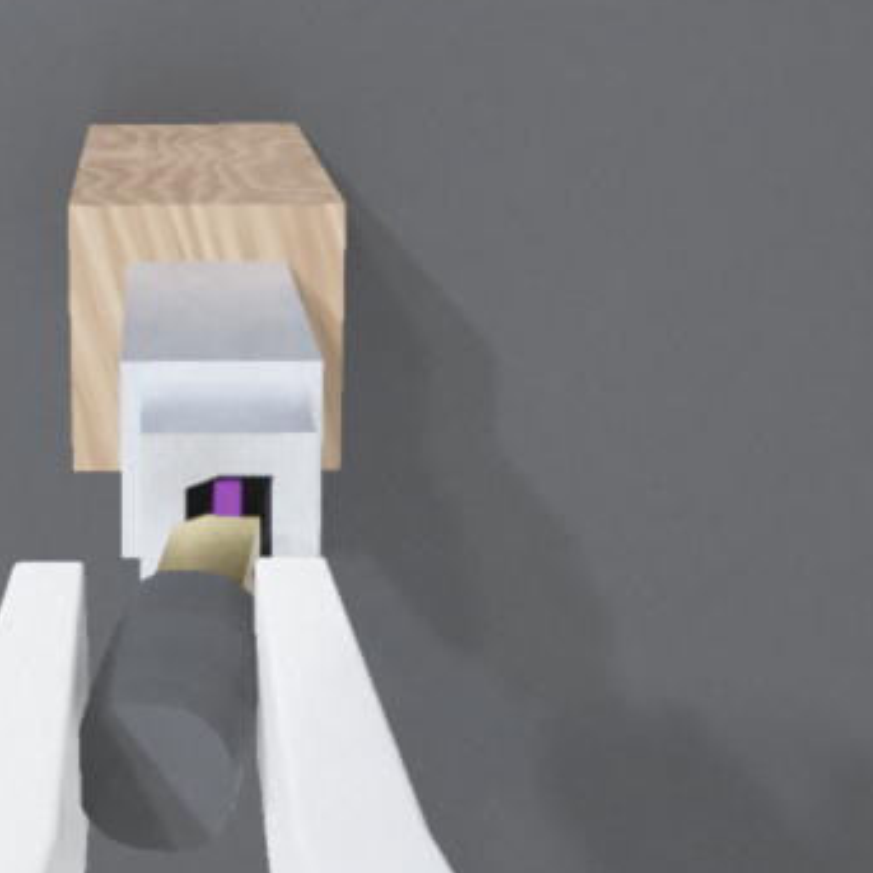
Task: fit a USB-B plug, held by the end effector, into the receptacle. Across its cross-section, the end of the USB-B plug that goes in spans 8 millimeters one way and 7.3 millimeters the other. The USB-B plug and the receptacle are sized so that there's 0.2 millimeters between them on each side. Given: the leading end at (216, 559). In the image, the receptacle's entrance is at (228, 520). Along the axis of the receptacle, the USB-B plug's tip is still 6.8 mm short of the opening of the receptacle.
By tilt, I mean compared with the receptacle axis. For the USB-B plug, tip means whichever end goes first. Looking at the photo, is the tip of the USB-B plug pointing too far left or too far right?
It's pointing too far right.
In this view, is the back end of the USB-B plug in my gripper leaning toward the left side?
Yes
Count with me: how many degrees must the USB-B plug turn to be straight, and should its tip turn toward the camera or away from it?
2 degrees, toward the camera.
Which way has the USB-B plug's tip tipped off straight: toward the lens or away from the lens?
Away from the lens, by 2°.
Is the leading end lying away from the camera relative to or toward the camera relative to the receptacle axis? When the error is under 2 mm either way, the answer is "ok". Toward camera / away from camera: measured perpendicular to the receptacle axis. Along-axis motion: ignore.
ok
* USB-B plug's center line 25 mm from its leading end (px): (165, 733)
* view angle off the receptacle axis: 26°
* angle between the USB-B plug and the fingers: 11°
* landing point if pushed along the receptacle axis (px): (213, 523)
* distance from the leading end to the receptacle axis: 1 mm
